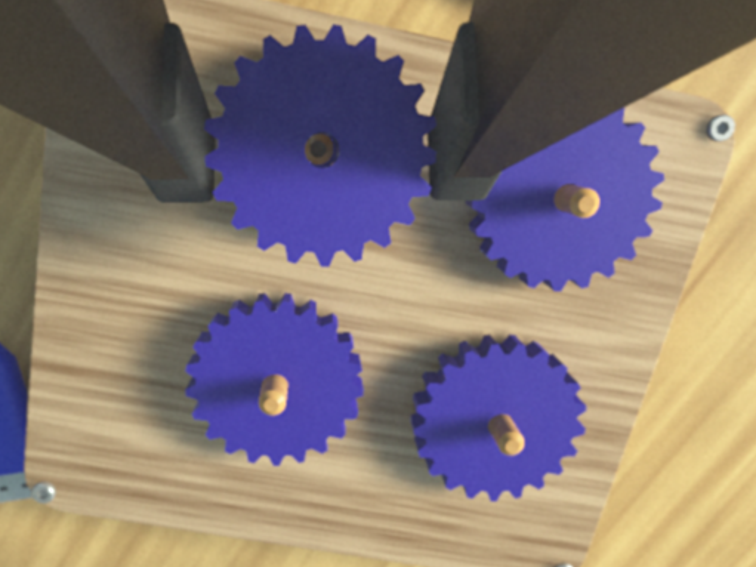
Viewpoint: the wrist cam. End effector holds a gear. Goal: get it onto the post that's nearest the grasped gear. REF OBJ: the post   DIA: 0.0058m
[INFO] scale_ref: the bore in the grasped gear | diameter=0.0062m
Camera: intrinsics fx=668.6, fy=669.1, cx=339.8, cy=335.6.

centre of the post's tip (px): [318, 149]
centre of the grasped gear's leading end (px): [320, 151]
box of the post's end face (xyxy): [309, 140, 326, 157]
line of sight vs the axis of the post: 2°
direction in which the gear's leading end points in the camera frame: [-0.07, -0.24, 0.97]
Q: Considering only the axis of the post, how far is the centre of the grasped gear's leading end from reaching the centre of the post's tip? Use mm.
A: Unclear when looking along the axis: roughly 0 to 12 mm. A look from the side would help.
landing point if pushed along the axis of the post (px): [320, 150]
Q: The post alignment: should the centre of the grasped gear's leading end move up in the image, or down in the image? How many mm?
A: up, 0.2 mm
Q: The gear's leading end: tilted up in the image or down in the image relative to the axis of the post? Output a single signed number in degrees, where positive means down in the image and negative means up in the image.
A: 4
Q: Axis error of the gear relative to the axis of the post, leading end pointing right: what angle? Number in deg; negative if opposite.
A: -2
